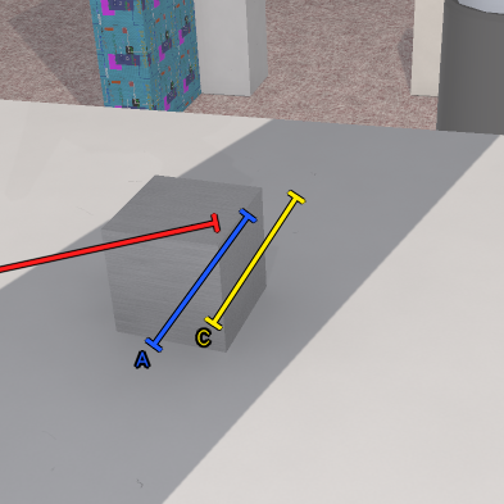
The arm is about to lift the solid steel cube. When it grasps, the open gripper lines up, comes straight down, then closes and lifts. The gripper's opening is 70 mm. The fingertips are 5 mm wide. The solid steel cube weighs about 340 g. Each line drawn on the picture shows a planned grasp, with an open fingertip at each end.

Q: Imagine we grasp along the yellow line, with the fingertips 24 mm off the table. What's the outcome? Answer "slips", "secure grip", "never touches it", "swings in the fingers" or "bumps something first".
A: never touches it
